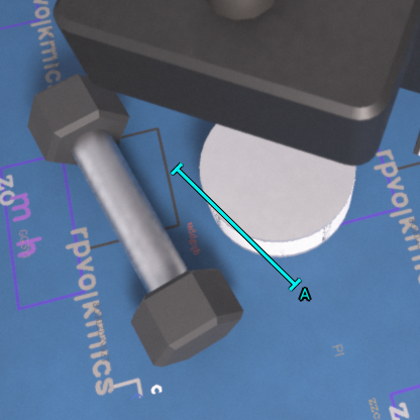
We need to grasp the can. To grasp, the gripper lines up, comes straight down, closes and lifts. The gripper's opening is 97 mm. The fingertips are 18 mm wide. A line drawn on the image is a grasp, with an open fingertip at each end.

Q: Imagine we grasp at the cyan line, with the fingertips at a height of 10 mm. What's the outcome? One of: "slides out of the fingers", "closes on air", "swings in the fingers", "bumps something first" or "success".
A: slides out of the fingers
